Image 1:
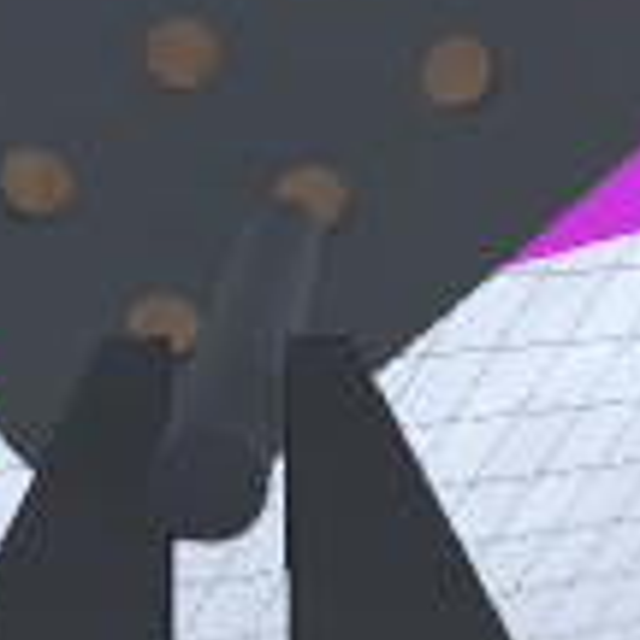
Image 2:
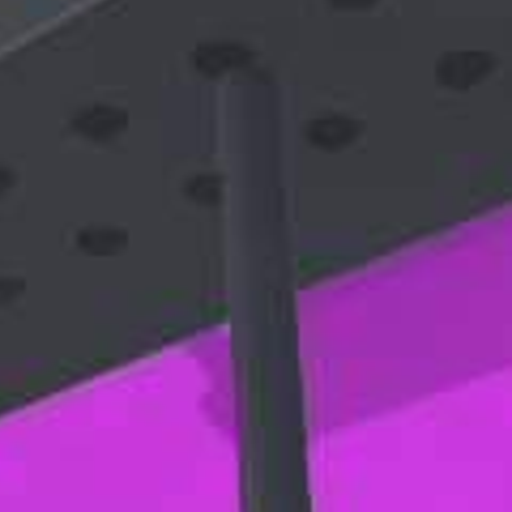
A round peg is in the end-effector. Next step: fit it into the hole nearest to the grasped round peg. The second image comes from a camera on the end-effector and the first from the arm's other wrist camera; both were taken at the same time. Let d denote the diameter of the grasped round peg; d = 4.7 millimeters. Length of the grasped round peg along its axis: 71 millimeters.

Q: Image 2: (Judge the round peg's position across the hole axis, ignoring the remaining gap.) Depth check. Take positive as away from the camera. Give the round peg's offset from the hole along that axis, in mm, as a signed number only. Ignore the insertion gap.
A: -1
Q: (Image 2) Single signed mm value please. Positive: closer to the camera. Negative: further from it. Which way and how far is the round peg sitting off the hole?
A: 1
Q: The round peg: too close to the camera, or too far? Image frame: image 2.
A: Too close
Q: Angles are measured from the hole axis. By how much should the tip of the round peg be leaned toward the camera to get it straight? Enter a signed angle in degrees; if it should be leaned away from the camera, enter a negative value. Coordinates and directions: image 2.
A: 2°
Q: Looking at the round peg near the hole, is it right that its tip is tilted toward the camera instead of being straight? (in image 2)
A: No
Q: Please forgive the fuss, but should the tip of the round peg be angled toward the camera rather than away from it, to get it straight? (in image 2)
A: Yes
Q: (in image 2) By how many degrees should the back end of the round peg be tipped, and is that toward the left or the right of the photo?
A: 3°, toward the left.
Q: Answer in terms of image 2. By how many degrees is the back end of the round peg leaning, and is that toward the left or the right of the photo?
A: 3°, toward the right.
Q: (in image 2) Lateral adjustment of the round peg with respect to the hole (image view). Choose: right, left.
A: Left
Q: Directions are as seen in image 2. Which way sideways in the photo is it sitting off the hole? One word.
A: right
